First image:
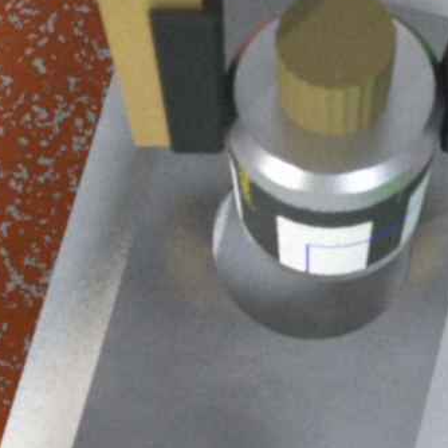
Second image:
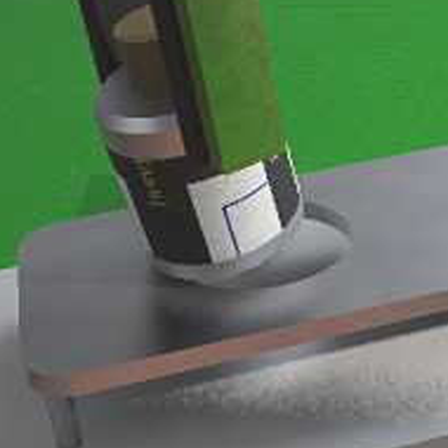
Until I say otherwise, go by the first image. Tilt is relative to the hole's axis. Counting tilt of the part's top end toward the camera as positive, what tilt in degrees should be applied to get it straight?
9°
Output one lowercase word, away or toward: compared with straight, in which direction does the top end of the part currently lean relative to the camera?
away
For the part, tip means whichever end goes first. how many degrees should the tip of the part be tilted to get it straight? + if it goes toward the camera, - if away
-9°
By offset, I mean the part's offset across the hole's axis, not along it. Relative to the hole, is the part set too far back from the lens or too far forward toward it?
Too far back from the lens, 7.2 mm.
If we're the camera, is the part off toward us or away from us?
away from us
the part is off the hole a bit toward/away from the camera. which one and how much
away, 7.2 mm
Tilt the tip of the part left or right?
Left
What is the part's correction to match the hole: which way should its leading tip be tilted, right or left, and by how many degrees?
Left, 7 degrees
